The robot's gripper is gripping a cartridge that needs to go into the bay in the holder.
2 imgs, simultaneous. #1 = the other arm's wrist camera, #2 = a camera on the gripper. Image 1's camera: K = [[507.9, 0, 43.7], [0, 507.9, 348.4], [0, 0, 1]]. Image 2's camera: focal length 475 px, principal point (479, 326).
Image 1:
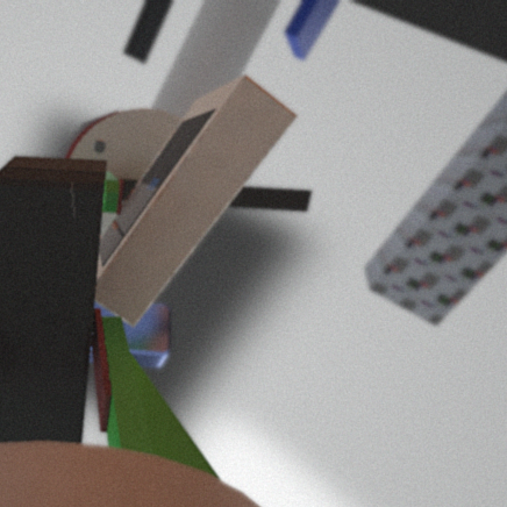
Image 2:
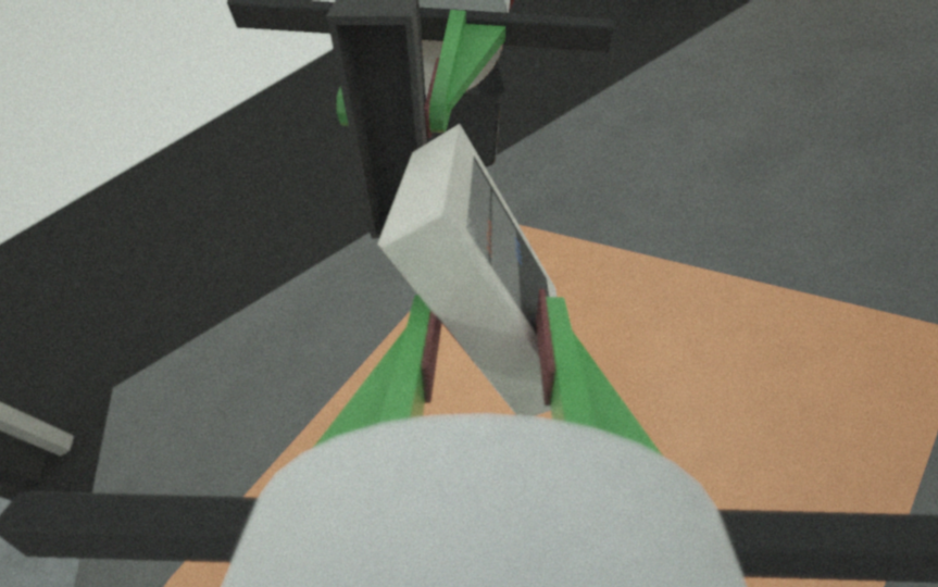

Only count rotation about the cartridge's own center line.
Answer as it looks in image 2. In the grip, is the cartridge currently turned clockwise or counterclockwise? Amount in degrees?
30° counterclockwise
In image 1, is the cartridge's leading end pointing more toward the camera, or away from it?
Toward
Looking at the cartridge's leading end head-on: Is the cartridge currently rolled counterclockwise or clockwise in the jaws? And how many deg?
30° clockwise
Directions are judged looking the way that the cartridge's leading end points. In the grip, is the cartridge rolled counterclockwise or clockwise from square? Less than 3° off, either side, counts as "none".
Counterclockwise
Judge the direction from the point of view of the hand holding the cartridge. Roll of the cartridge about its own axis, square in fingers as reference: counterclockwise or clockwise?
Counterclockwise
